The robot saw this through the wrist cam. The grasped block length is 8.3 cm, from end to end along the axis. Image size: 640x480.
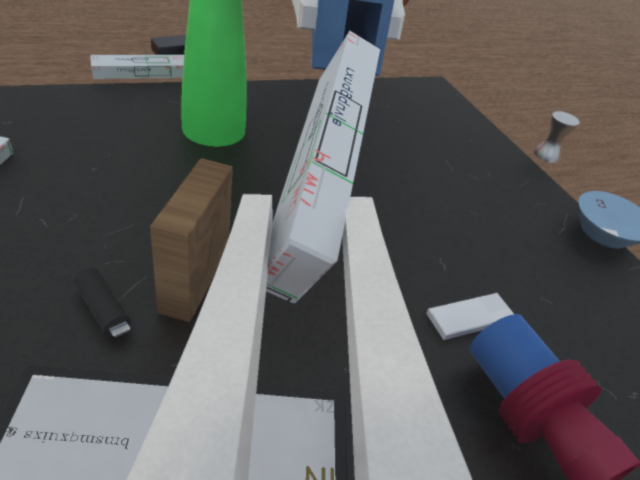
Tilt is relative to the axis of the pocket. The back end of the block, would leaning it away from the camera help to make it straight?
No
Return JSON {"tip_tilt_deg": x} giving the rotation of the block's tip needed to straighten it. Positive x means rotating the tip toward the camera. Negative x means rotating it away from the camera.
{"tip_tilt_deg": -7}
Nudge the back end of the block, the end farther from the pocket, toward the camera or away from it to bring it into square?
Toward the camera
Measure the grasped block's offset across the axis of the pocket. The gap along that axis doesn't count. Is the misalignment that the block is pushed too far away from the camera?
Yes
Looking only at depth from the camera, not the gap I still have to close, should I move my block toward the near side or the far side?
Toward the near side.
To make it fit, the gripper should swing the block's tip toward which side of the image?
Left
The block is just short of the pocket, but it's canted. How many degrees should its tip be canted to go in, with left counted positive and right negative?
+12°
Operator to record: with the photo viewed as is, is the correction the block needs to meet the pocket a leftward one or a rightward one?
Rightward
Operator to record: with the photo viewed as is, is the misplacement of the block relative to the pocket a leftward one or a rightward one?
Leftward
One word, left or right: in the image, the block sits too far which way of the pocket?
left
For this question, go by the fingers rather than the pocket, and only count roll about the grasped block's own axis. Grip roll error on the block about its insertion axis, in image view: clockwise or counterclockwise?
clockwise
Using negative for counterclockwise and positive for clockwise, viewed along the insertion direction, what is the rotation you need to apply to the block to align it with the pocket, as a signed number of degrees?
-22°
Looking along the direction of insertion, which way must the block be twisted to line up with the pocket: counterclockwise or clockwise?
counterclockwise
